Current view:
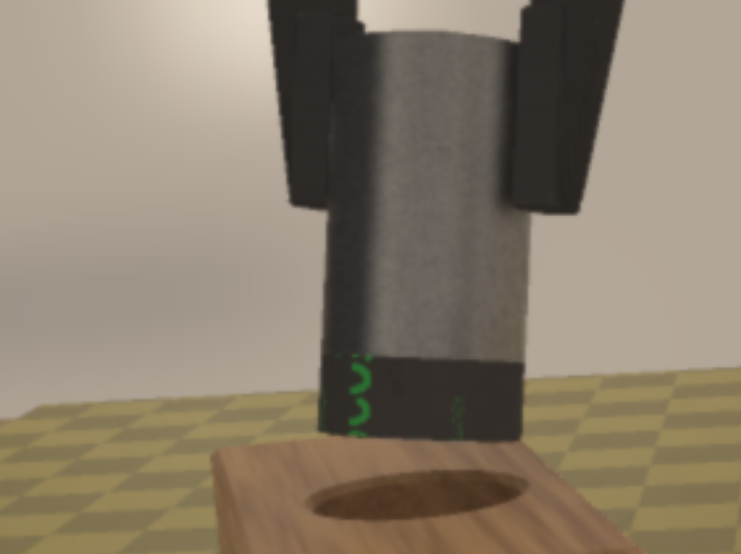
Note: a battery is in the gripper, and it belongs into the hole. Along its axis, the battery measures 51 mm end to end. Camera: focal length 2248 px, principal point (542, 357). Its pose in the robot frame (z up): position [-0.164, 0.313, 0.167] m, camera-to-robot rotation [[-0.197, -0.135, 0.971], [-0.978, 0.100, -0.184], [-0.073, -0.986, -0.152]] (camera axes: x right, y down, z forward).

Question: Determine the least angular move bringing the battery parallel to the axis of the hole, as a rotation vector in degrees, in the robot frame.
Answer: [-8, -8, 0]

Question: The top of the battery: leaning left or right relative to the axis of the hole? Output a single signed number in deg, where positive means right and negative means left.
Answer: 7

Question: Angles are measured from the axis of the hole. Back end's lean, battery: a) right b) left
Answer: a

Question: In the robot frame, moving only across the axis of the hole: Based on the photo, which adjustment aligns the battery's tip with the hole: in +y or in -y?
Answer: +y

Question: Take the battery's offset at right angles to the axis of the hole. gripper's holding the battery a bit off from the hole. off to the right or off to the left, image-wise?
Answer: to the right

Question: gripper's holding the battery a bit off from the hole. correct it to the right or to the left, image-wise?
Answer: to the left

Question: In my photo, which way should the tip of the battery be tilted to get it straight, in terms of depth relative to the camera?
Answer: Away from the camera

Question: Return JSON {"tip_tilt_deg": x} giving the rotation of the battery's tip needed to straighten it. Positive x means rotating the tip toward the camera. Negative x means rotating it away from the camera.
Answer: {"tip_tilt_deg": -9}

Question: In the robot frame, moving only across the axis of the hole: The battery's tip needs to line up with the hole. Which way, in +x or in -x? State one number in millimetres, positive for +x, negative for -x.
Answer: -1.4

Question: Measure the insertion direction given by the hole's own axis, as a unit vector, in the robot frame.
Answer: [0.00, 0.00, -1.00]
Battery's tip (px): (419, 438)
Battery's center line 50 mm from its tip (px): (437, 45)
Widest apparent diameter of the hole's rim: 209 px
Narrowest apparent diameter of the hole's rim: 43 px
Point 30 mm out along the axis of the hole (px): (397, 259)
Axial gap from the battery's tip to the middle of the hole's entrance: 6.9 mm
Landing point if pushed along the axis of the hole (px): (423, 490)
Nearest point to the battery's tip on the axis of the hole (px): (412, 441)
